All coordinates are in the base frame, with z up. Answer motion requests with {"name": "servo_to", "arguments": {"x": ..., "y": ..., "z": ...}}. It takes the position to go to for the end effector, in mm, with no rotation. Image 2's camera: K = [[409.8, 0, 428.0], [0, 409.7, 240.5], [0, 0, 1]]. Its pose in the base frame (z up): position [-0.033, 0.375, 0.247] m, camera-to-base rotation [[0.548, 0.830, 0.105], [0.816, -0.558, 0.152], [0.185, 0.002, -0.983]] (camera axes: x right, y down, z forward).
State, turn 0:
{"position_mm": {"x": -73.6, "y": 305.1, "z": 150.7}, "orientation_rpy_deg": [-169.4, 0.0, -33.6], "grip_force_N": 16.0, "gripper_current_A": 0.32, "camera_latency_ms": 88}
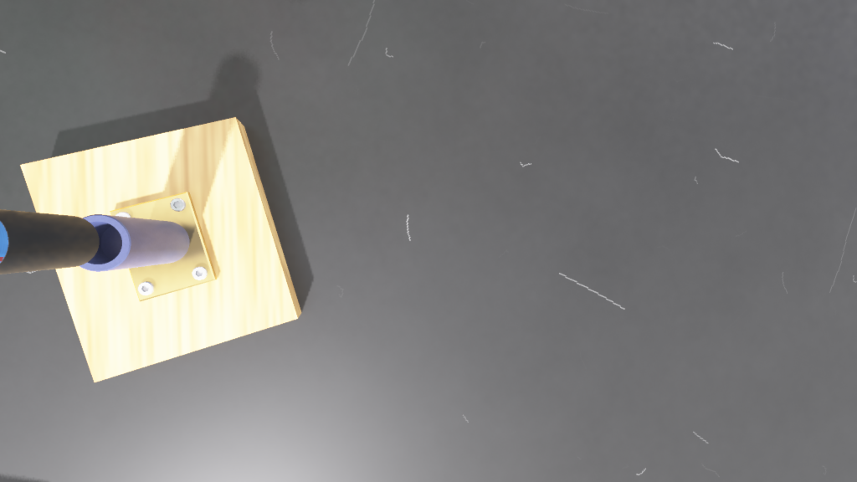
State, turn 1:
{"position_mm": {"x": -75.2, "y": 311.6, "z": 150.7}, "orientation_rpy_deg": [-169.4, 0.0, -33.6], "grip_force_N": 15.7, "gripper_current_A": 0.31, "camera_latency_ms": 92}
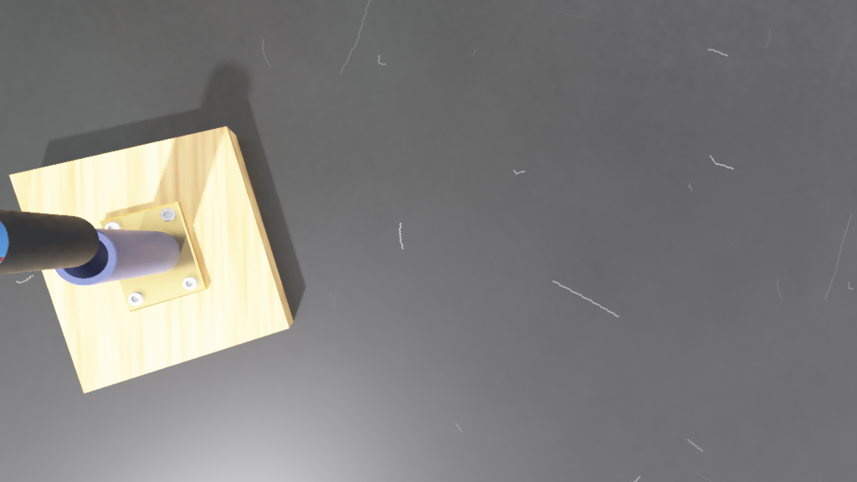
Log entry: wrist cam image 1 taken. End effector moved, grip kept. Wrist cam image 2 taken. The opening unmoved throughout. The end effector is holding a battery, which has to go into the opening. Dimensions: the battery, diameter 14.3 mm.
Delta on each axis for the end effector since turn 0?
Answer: {"x": -1.6, "y": 6.5, "z": 0.0}
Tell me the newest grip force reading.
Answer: 15.7 N
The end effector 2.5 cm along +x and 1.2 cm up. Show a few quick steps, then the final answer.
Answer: Now at {"x": -75.2, "y": 311.6, "z": 150.7}
Move by {"x": 25.0, "y": 0.0, "z": 12.0}
x: -75.2 + 25.0 = -50.2
y: 311.6 + 0.0 = 311.6
z: 150.7 + 12.0 = 162.7
Final answer: {"name": "servo_to", "arguments": {"x": -50.2, "y": 311.6, "z": 162.7}}
